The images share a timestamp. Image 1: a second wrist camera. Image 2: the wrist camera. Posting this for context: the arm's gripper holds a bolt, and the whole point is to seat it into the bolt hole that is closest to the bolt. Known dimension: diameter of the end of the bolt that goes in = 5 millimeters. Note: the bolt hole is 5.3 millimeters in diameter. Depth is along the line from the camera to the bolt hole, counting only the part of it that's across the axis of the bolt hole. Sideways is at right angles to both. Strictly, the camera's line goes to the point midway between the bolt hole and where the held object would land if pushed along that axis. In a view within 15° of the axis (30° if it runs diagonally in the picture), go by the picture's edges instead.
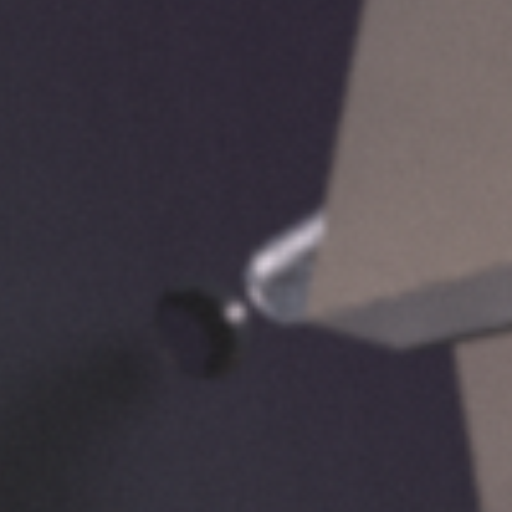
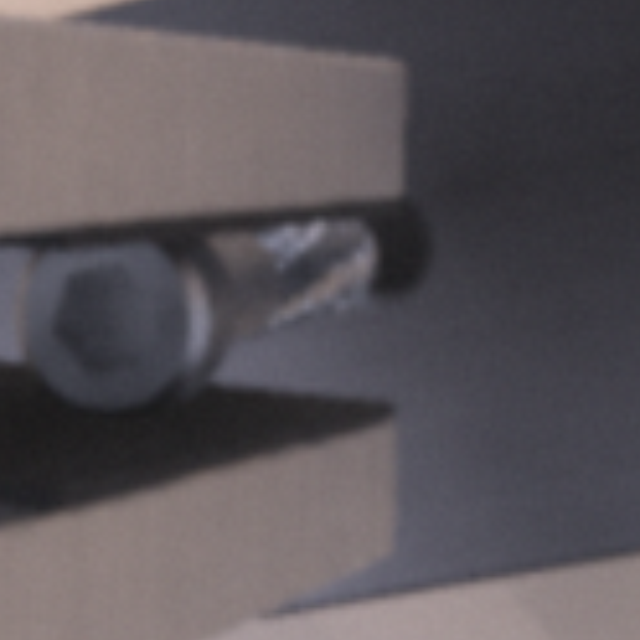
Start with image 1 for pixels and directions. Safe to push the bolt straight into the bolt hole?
Yes. It's lined up and straight, so guide it straight in.
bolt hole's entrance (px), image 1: [201, 328]
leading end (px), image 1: [283, 283]
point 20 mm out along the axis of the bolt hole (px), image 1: [407, 212]
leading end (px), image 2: [329, 258]
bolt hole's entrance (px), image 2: [374, 247]
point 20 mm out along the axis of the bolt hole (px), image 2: [269, 276]
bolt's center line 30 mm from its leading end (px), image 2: [129, 312]
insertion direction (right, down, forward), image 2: [0.38, 0.02, 0.93]
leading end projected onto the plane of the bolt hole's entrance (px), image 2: [371, 246]
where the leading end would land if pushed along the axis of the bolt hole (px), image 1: [200, 330]
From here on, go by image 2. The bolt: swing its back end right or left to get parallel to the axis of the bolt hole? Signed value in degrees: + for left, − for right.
0
